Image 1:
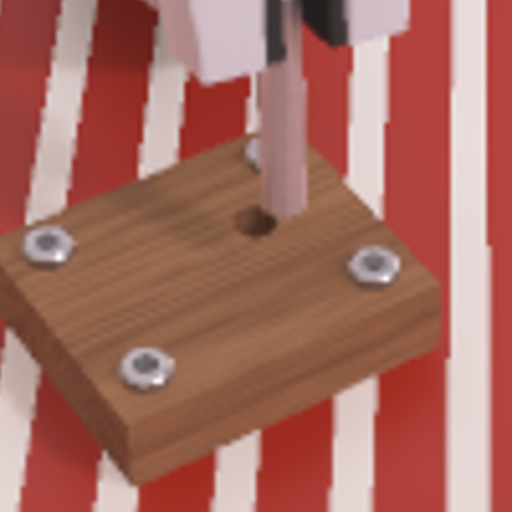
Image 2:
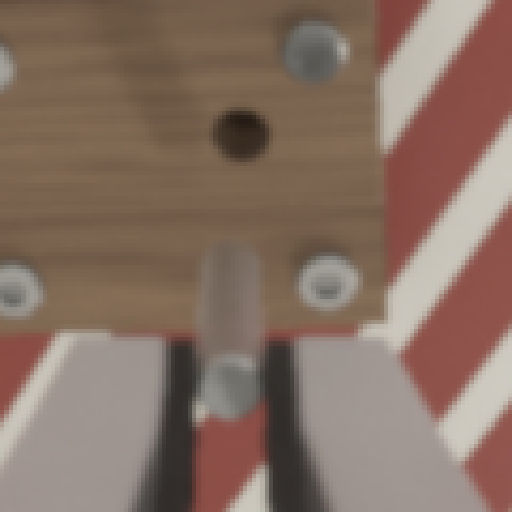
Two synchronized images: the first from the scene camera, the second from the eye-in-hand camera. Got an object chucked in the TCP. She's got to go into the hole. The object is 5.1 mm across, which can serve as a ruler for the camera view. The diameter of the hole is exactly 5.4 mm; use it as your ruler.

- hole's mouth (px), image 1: (254, 221)
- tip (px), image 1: (284, 207)
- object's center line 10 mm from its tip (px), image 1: (281, 130)
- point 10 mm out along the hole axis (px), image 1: (252, 157)
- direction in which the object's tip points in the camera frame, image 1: [-0.01, 0.81, 0.58]
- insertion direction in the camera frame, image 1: [-0.02, 0.69, 0.72]
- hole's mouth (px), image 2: (240, 135)
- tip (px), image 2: (230, 266)
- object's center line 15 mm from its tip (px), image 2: (230, 327)
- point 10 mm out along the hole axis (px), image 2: (232, 183)
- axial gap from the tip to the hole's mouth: 9 mm
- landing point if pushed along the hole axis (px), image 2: (238, 218)
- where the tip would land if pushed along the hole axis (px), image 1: (286, 266)
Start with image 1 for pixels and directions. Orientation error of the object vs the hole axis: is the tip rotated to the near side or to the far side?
near side
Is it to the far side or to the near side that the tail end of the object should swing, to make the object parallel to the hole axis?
near side
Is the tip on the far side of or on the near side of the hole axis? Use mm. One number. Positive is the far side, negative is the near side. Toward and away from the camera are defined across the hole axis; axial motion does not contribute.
-8
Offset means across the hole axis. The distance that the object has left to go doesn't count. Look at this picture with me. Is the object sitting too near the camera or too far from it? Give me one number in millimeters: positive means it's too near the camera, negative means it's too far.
+8 mm
